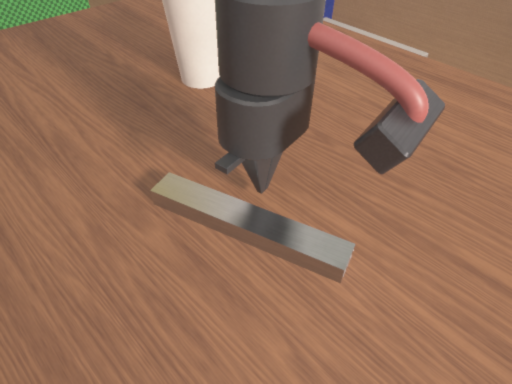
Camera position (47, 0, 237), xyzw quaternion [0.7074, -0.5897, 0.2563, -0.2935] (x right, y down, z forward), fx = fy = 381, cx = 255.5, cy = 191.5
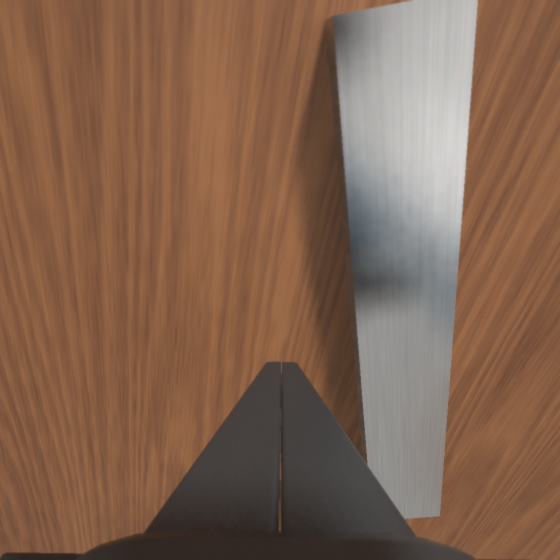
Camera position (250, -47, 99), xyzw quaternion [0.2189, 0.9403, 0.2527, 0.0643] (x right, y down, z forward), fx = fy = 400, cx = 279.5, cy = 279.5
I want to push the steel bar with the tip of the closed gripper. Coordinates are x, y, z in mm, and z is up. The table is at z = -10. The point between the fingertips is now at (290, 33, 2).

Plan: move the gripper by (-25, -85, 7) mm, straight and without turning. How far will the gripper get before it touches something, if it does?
All the way
